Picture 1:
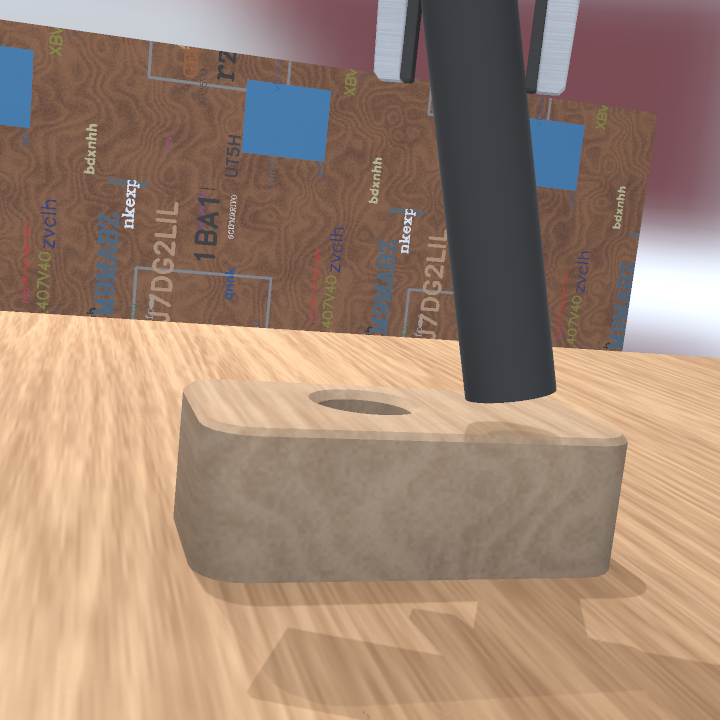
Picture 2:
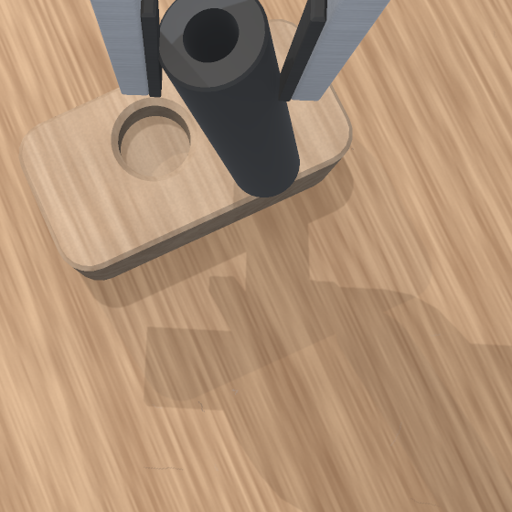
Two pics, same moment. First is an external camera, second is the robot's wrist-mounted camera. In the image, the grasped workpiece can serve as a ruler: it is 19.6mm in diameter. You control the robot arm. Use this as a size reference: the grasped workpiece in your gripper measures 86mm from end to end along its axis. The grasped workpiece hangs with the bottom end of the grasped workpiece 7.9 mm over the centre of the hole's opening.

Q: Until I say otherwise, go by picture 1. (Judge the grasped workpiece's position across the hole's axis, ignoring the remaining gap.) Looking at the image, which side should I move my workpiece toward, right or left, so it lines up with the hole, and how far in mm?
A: Left, 31.8 mm

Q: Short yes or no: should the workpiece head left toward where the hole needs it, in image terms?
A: Yes

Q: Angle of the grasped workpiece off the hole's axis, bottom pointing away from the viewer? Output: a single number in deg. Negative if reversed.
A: -1

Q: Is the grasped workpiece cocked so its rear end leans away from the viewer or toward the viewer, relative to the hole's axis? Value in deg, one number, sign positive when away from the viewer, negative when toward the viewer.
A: 1

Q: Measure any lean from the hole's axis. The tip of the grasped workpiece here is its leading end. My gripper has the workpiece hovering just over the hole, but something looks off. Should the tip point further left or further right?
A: Further left.

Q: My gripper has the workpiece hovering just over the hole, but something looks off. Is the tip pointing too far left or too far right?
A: Too far right.

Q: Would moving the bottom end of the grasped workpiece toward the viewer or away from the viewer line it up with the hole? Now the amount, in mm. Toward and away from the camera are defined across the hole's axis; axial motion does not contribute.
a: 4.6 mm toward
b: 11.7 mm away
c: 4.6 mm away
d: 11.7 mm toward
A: b
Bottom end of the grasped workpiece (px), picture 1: x=510, y=393
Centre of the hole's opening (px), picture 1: x=365, y=401
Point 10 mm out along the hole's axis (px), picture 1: x=369, y=359
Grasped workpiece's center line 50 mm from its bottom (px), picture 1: x=485, y=159
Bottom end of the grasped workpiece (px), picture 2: x=265, y=164
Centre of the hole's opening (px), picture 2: x=154, y=138
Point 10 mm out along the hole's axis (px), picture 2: x=152, y=128
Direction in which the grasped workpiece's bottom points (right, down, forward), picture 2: [0.28, 0.12, 0.95]
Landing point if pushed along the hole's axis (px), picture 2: x=261, y=171
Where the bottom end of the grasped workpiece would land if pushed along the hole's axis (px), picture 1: x=505, y=429

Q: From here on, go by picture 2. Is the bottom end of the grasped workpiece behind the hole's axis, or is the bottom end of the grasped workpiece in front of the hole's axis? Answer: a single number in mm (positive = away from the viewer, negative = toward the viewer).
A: -5.1

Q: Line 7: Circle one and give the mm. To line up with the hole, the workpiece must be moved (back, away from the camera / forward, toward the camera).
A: Back, away from the camera, 5.1 mm
